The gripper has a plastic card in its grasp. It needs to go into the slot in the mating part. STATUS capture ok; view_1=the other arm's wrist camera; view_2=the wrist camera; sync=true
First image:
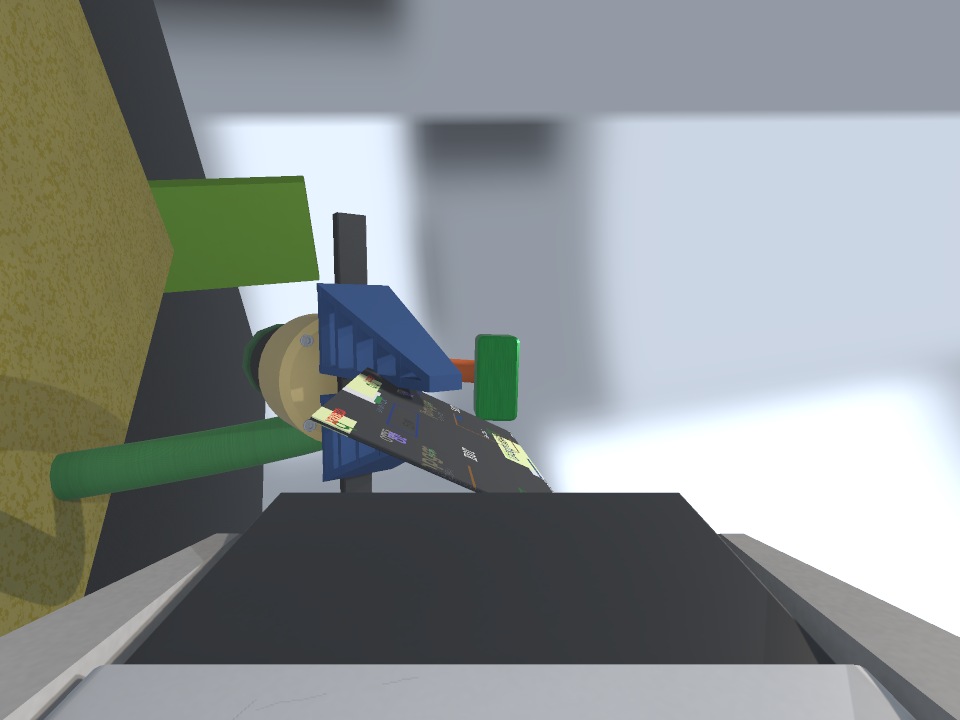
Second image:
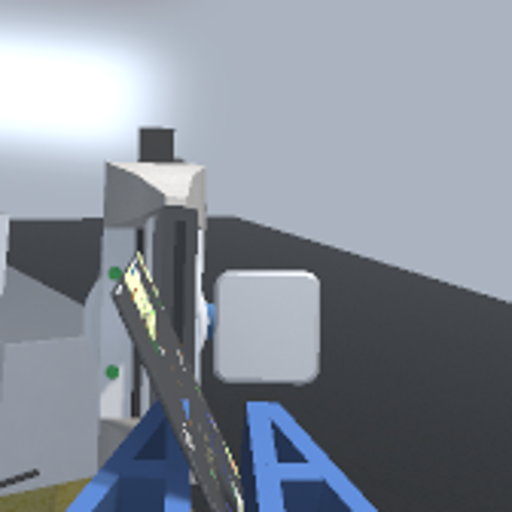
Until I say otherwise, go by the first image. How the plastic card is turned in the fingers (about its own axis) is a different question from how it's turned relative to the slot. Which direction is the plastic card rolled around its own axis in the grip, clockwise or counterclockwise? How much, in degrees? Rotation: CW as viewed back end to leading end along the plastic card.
25.8 degrees counterclockwise
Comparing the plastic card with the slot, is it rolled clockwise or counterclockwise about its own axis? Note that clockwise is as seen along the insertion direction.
counterclockwise
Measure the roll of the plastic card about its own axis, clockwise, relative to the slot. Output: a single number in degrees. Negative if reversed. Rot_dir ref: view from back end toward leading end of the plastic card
-25.8
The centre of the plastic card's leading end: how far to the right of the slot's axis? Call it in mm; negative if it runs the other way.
-5.0
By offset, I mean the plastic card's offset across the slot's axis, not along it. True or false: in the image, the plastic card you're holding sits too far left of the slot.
True
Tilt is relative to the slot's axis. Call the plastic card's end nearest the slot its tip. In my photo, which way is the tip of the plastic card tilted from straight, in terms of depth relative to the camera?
Toward the camera
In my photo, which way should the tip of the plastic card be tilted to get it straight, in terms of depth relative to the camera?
Away from the camera
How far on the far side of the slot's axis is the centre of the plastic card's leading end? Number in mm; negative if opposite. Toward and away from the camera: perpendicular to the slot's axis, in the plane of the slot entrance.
-0.6
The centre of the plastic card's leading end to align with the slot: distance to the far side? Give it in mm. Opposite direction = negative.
+0.6
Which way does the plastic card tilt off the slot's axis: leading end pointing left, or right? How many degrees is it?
5.7 degrees right
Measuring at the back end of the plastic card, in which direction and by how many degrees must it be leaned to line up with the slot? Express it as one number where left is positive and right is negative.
-5.7°
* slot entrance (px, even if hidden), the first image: [479, 518]
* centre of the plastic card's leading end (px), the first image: [452, 479]
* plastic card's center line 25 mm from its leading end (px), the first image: [446, 445]
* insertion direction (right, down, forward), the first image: [0.00, 0.16, -0.99]
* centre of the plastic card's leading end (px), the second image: [186, 363]
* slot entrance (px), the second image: [177, 338]
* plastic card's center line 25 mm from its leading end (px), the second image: [189, 386]
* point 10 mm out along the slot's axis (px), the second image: [181, 340]
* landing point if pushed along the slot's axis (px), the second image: [181, 358]
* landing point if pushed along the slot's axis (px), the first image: [448, 512]
